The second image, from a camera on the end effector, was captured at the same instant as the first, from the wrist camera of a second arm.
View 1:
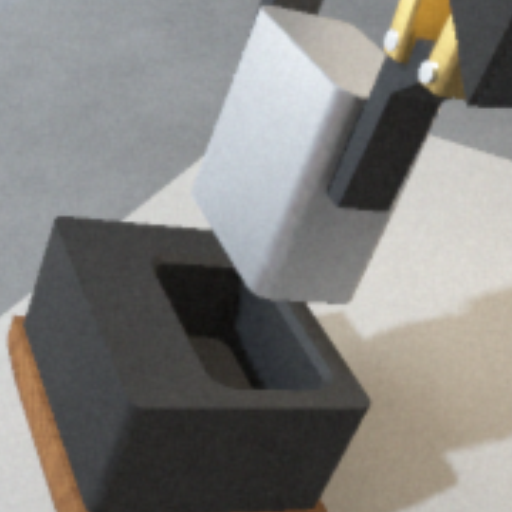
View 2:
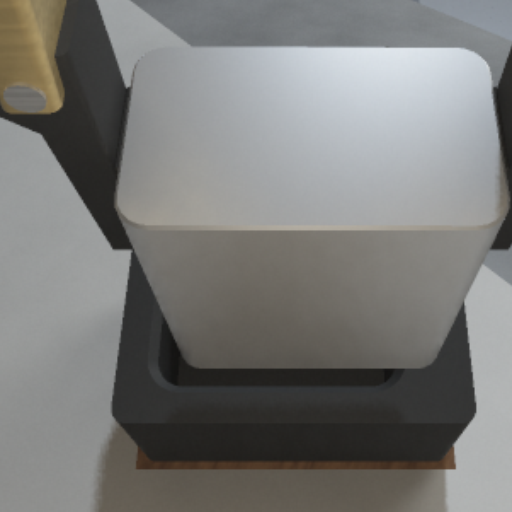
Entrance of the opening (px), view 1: [238, 318]
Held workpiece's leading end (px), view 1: [268, 244]
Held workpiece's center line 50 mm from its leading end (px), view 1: [338, 77]
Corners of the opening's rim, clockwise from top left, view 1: [151, 255], [255, 263], [333, 385], [218, 384]
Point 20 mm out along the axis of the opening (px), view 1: [264, 257]
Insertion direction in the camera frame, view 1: [-0.29, 0.88, 0.39]
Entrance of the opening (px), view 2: [277, 314]
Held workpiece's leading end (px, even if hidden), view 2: [309, 297]
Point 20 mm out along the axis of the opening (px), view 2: [274, 275]
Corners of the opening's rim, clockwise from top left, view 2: [167, 251], [390, 251], [398, 384], [153, 384]
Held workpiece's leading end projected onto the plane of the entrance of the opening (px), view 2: [309, 333]
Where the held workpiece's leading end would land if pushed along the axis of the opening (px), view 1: [244, 302]
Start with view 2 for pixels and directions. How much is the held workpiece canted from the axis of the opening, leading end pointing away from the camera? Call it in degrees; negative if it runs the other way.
+1
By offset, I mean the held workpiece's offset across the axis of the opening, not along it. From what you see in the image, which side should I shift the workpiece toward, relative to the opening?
The left
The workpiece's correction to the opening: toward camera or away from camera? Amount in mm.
Away from camera, 5.0 mm.
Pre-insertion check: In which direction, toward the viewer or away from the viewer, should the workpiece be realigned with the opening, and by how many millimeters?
Away from the viewer, 5.0 mm
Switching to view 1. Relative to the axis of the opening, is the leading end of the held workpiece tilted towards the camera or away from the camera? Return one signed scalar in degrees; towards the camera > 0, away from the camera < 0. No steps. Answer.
+1
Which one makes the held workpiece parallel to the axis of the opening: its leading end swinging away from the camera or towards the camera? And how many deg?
Away, 1°
